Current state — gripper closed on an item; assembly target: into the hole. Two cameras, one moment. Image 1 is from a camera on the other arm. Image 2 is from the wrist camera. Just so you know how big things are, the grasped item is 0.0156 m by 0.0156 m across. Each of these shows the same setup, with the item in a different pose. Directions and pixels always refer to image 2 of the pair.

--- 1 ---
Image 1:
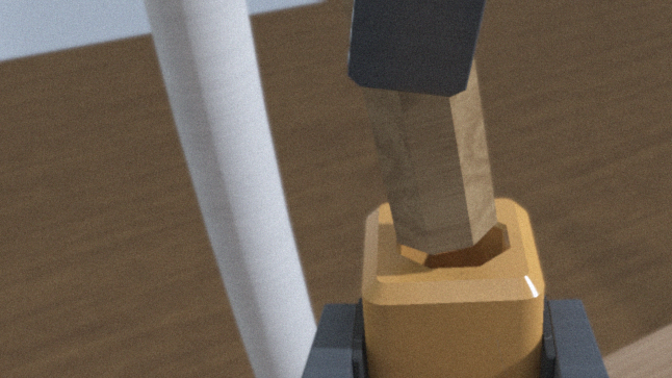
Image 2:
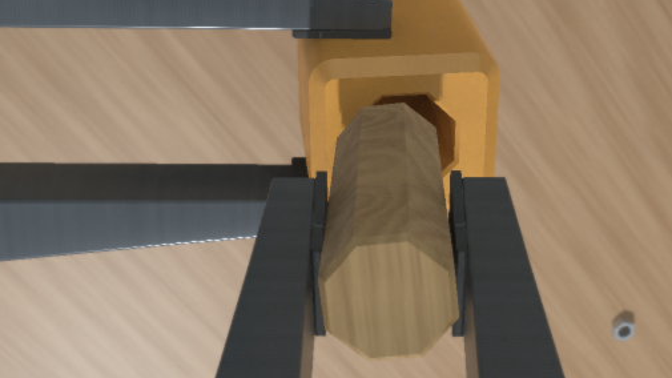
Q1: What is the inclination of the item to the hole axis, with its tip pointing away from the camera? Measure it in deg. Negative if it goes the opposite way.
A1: 10
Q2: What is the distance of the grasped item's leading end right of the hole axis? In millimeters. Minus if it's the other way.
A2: -2.7
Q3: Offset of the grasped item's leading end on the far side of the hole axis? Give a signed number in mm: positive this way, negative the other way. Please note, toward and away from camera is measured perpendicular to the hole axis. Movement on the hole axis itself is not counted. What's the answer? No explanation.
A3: -2.0

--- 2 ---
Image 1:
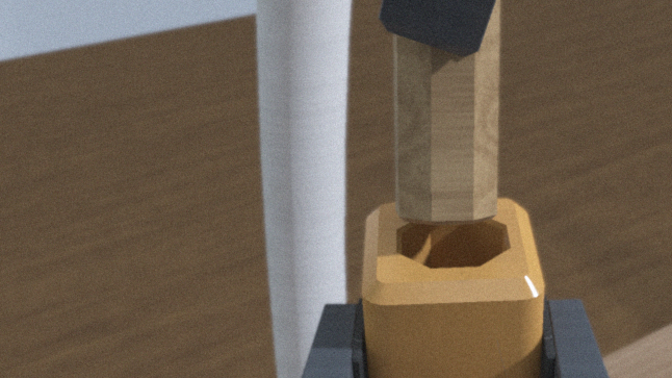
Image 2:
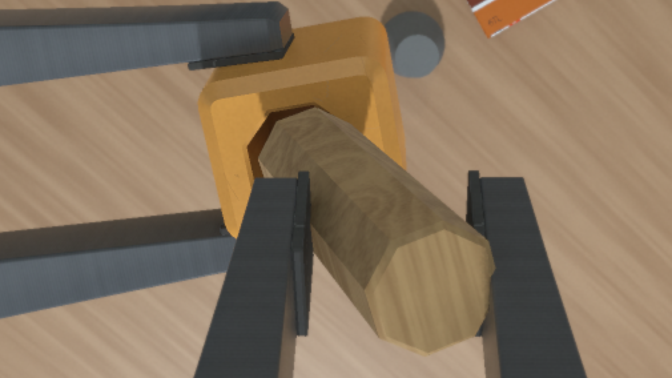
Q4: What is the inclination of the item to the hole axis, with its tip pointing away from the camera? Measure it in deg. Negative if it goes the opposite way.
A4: 5
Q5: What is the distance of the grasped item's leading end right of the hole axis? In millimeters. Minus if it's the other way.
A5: 1.1
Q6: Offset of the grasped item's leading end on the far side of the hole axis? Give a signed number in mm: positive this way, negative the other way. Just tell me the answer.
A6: -1.5

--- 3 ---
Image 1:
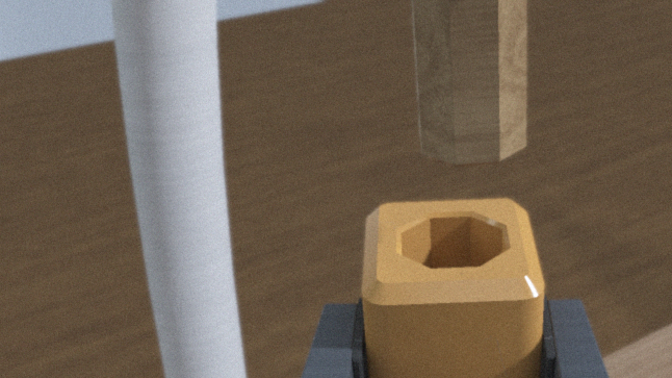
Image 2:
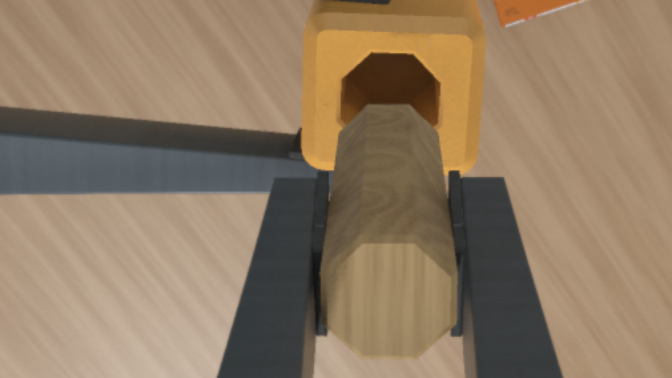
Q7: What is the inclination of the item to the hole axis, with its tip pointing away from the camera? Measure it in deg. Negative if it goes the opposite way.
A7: 1
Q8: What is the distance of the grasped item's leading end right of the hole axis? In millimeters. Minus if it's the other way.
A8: 0.0
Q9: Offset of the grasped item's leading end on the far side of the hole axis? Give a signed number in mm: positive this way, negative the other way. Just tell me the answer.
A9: 3.3

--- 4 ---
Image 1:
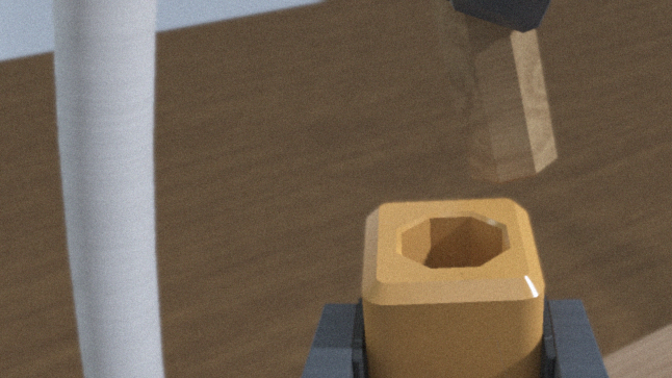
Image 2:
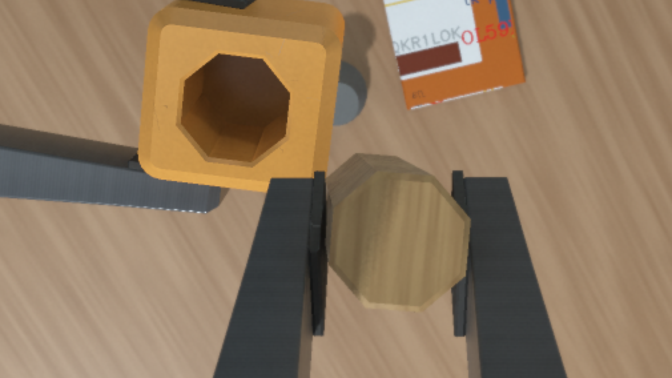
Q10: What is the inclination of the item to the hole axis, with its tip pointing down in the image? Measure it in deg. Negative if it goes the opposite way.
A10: 11
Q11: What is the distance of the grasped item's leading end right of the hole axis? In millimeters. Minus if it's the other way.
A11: 21.7
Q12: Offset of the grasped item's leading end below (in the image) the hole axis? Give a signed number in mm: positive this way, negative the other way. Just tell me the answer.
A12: 14.7

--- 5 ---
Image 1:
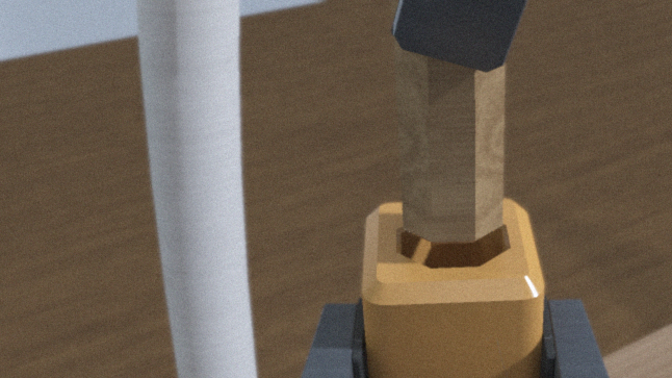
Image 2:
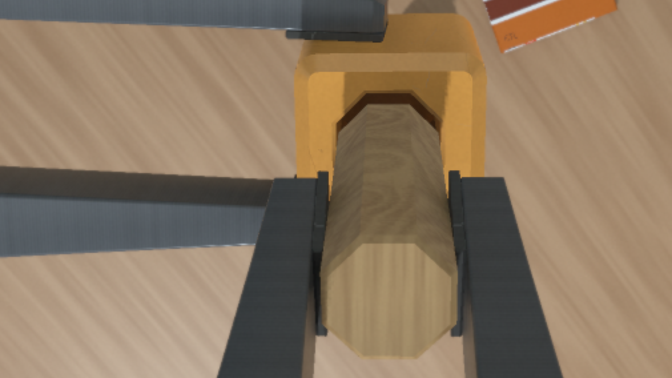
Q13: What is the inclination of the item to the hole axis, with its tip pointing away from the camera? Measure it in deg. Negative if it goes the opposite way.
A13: 0
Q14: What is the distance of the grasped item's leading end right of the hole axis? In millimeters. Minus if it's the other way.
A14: 0.0
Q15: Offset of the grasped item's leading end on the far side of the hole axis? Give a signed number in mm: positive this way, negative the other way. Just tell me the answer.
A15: 0.0

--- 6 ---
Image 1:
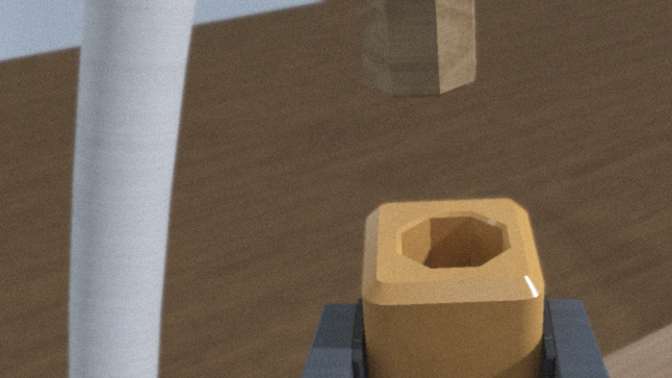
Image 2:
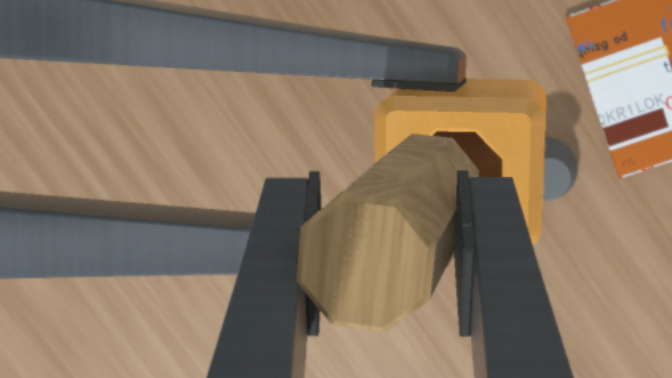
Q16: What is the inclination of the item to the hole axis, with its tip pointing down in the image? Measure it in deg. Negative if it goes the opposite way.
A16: 1
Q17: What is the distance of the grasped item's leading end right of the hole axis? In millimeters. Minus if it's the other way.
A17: -2.1
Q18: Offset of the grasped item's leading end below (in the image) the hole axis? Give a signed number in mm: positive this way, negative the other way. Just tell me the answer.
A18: -4.2
